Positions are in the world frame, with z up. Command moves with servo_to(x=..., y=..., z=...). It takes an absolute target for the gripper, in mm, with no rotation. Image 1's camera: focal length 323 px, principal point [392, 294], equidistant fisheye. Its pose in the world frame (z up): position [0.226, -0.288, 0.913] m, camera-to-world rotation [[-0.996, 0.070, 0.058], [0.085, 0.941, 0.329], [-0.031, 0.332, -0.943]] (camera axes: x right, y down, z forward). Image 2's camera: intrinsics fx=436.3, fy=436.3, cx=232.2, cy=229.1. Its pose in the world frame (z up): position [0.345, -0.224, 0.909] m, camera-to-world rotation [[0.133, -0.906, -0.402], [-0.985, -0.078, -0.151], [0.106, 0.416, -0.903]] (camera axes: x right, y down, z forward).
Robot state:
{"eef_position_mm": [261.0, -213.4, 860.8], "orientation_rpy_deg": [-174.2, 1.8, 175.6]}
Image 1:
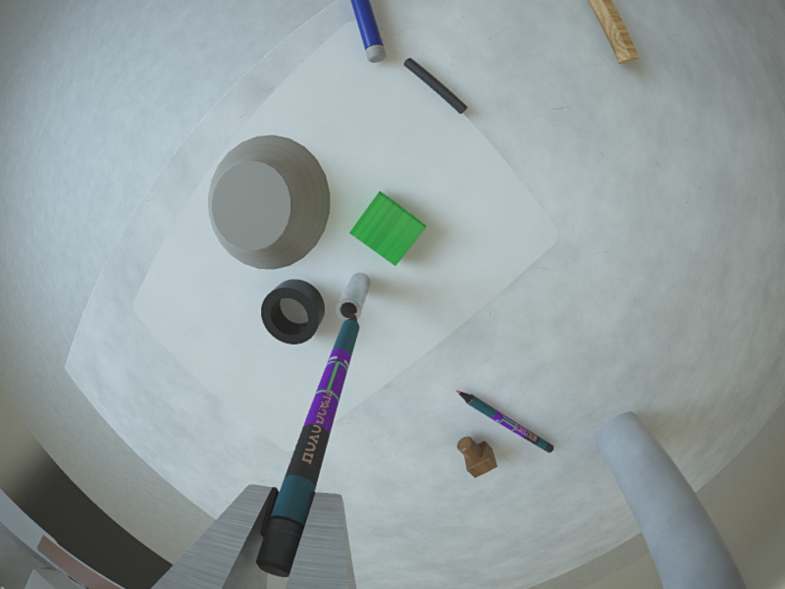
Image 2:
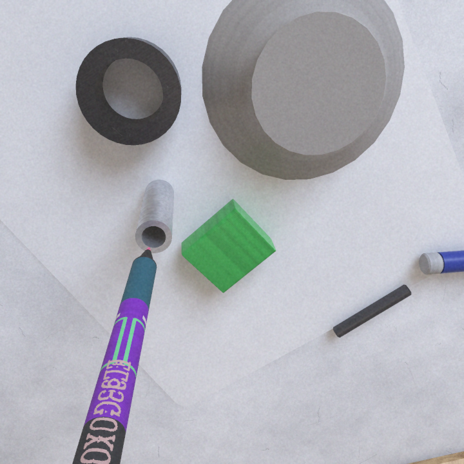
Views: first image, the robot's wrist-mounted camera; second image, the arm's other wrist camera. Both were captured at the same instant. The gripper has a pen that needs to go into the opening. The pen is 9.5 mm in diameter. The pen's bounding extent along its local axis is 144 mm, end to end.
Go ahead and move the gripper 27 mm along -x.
servo_to(x=234.0, y=-213.4, z=860.8)
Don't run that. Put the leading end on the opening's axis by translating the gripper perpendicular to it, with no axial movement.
servo_to(x=265.2, y=-215.0, z=860.8)
